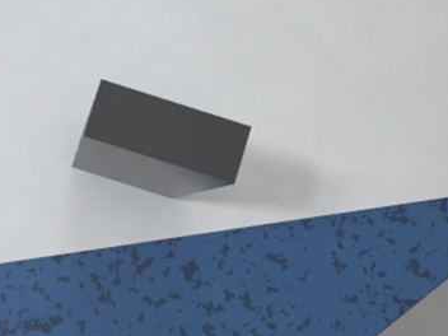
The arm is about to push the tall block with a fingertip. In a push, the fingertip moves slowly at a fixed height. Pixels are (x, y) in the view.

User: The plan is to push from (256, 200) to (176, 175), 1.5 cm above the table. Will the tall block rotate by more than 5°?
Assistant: No
